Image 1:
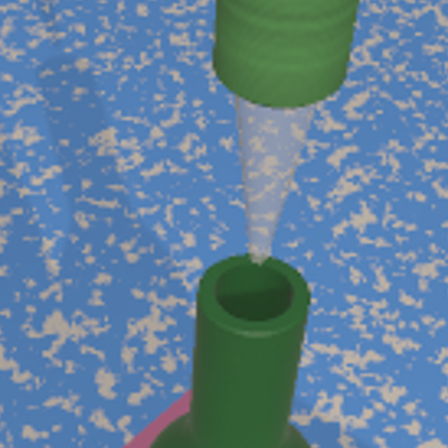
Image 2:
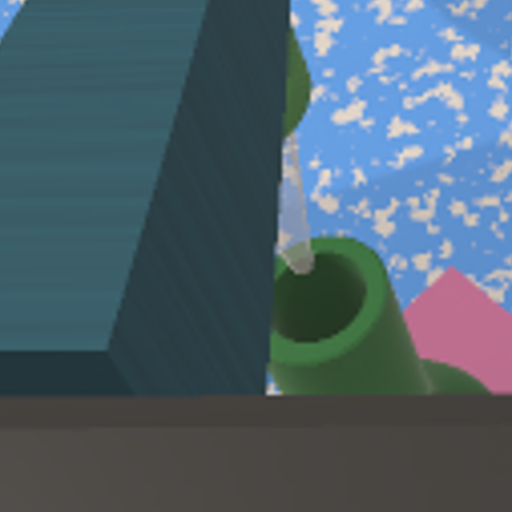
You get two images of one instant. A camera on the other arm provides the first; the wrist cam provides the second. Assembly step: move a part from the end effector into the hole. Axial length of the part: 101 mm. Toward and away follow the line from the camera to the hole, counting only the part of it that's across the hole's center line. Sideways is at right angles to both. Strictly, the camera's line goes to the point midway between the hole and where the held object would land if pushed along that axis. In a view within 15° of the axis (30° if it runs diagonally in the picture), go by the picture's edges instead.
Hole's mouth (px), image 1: [254, 292]
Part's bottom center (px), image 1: [257, 258]
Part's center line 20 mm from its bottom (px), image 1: [270, 146]
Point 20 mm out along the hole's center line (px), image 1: [266, 187]
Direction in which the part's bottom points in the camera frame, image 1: [-0.03, 0.59, 0.81]
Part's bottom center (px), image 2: [303, 265]
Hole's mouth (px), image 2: [316, 296]
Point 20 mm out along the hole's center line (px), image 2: [275, 205]
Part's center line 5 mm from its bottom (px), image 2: [293, 243]
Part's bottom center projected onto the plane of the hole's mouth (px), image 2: [316, 296]
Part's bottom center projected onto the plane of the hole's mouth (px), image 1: [253, 292]
